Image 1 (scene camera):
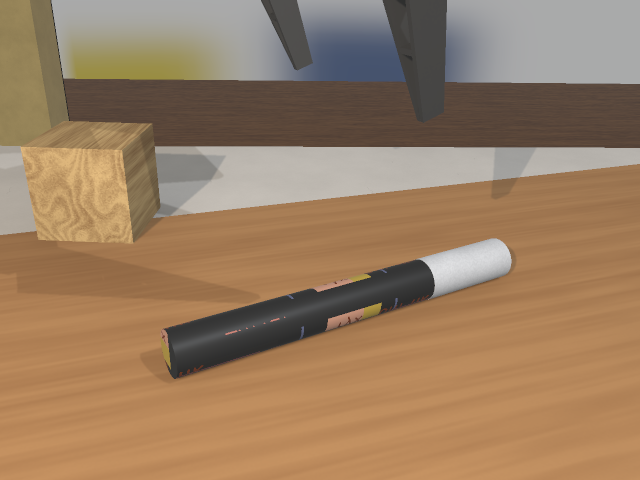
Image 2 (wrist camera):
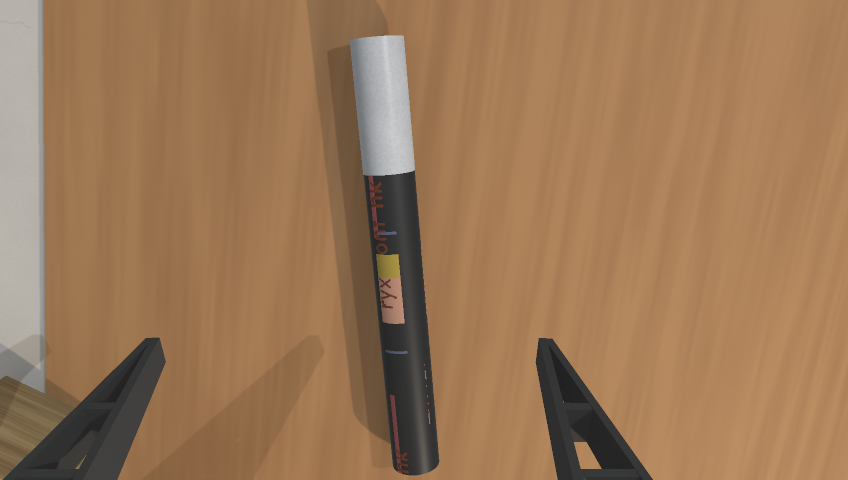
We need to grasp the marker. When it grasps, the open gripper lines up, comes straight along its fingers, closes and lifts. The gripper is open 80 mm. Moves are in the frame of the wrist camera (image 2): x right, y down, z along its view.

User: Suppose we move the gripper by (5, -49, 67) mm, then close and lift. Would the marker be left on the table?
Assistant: No.

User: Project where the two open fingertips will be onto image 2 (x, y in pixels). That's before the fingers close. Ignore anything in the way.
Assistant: (261, 157) and (518, 158)

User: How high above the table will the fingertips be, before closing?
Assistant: 7 mm
